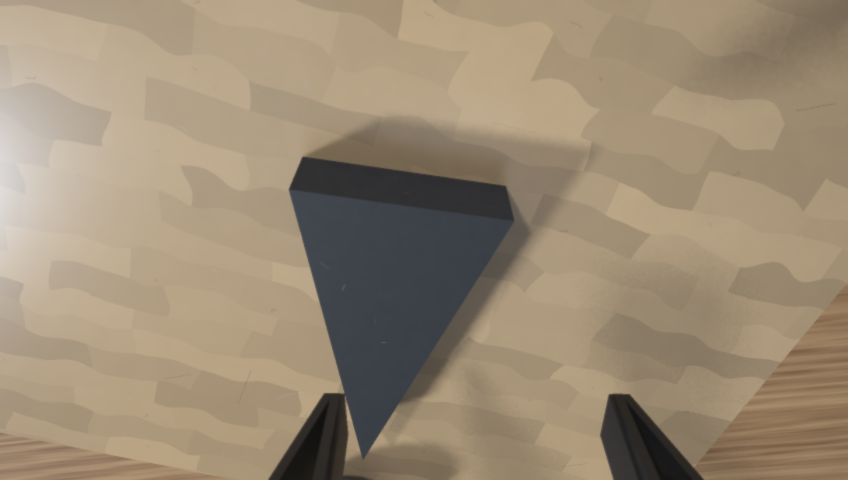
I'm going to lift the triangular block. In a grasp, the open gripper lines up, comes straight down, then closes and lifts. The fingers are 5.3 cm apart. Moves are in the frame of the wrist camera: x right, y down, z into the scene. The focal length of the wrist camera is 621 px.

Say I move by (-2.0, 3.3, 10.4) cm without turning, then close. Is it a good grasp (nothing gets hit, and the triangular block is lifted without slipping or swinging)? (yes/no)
yes

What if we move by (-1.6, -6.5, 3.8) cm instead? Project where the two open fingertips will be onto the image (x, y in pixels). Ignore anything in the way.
(303, 132) and (501, 132)

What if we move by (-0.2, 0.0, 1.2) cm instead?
(345, 398) and (581, 399)

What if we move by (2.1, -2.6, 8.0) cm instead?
(437, 271) and (596, 271)

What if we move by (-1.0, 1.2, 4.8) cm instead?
(333, 409) and (519, 410)
